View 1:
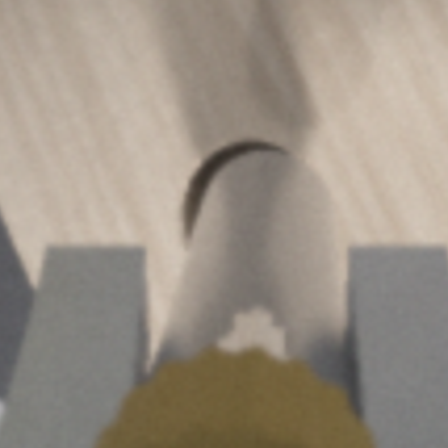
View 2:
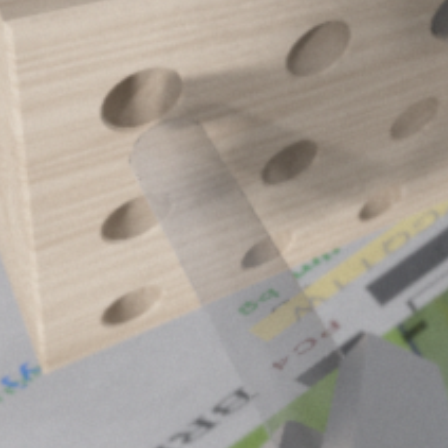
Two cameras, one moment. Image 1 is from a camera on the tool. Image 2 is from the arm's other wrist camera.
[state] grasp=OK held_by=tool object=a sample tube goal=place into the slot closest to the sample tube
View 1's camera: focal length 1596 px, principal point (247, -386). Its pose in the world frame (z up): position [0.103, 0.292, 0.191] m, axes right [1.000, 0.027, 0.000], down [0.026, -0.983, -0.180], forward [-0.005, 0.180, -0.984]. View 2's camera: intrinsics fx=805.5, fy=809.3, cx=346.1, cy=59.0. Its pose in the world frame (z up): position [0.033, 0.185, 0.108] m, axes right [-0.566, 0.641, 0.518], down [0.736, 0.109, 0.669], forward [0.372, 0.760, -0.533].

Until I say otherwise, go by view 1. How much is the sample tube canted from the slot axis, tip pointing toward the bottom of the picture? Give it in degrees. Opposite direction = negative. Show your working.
Tip at (268, 218)
50 mm back along its center line: (249, 392)
If it were straight, that would be at (278, 373)
The difference has a component of 19.2 px toward the bottom of the picture
At about 17.24 px/mm, that's 19.2 / 17.24 = 1.1 mm
Its tail end leans asin(1.1 / 50) = 1° that way, so its tip points toward the top of the picture
So: -1

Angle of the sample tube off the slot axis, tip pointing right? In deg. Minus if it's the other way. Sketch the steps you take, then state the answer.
Tip at (268, 218)
50 mm back along its center line: (249, 392)
If it were straight, that would be at (278, 373)
The difference has a component of 29.4 px left
At about 16.11 px/mm, that's 29.4 / 16.11 = 1.8 mm
Its tail end leans asin(1.8 / 50) = 2° that way, so its tip points right
So: 2

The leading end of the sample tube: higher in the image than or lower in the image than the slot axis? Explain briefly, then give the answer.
Tip at (268, 218), slot at (251, 213)
Gap along the axis ≈ 8.1 mm
Pushed straight in, it lands at (267, 202)
Its miss has a component of 10.5 px toward the top of the picture
Scale that way ≈ 10.73 px/mm
Offset = 10.5 / 10.73 = 1.0 mm
So: Higher
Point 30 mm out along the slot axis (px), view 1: (251, 284)
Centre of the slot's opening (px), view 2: (144, 100)
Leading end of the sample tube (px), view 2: (165, 144)
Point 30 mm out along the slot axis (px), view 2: (227, 250)
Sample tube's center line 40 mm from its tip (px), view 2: (289, 363)
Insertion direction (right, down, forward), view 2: [-0.52, -0.67, 0.53]
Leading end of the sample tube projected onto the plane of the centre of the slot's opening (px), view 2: (145, 107)
